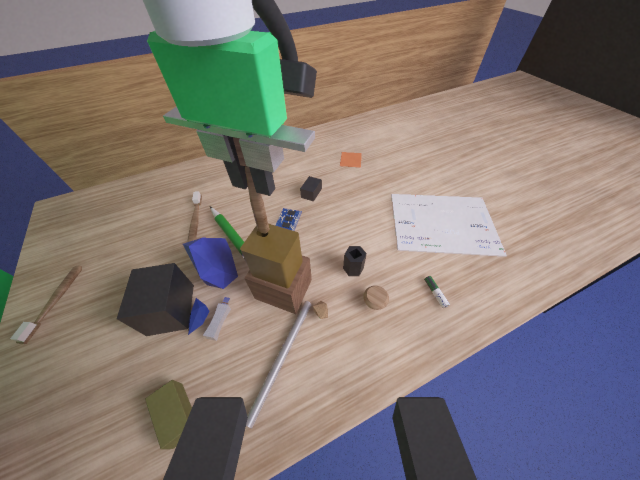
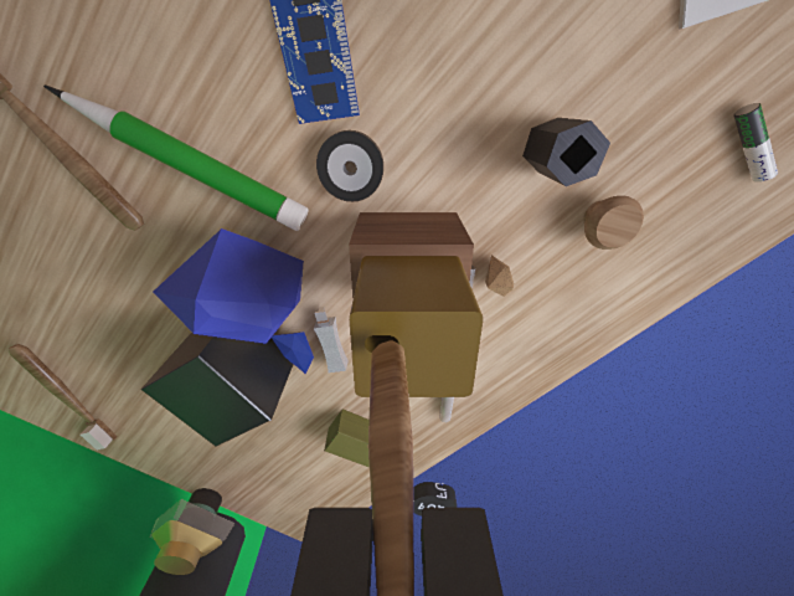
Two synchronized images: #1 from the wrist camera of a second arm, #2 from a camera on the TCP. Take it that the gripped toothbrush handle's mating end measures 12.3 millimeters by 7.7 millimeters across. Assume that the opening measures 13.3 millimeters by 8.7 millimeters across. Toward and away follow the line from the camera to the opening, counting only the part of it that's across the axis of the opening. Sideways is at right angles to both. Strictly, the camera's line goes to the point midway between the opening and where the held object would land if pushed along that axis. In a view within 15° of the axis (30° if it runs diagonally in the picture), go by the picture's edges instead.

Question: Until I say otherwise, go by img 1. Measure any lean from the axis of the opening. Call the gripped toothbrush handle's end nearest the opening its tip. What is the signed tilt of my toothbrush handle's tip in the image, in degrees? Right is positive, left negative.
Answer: -2.0°

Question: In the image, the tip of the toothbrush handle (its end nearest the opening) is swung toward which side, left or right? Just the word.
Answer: left

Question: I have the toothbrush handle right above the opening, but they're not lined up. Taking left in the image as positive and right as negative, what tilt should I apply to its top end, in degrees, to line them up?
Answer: 2.0°

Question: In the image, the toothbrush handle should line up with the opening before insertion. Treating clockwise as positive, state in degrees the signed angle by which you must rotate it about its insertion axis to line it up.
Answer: +19.0°

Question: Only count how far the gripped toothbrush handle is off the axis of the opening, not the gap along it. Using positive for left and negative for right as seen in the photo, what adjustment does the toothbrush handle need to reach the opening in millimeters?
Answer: +2.3 mm

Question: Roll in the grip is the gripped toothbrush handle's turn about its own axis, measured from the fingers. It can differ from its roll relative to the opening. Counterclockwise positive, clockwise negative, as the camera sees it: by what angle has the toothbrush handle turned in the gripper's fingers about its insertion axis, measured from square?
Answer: 19.0°

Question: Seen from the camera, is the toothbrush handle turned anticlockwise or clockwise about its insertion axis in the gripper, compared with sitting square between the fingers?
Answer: Anticlockwise

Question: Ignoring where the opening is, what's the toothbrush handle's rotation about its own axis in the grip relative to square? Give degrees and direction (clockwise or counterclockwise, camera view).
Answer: 19.0° counterclockwise

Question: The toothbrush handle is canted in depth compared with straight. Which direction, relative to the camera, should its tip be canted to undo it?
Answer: Toward the camera

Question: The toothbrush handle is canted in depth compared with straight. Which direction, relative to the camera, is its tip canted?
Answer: Away from the camera
